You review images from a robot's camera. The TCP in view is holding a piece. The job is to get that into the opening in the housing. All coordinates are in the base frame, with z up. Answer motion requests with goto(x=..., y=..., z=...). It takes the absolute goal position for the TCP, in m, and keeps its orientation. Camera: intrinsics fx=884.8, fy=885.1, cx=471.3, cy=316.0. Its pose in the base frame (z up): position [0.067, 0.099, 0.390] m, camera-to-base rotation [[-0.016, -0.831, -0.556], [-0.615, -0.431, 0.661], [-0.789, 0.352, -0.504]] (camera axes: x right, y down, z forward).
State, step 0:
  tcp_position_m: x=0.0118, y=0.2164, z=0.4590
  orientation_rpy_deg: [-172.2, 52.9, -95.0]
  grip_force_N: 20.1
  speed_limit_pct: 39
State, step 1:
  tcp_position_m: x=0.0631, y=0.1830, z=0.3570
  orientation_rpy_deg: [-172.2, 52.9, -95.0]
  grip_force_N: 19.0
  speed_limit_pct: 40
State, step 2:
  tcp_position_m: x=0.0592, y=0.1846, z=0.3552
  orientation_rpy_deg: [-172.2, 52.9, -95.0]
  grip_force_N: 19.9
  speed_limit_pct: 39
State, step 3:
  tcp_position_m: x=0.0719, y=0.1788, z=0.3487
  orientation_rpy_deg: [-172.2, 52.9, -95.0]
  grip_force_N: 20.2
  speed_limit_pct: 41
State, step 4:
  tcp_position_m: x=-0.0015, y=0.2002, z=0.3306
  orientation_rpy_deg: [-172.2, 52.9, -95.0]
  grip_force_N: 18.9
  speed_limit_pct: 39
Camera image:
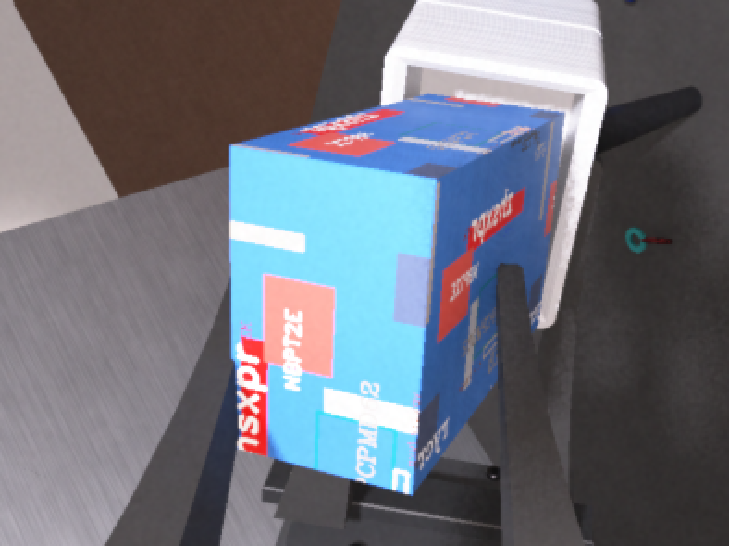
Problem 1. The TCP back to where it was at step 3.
goto(x=0.0719, y=0.1788, z=0.3487)

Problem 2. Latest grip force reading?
18.9 N

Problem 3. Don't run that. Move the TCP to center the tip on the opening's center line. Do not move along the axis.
goto(x=-0.0032, y=0.2018, z=0.3323)
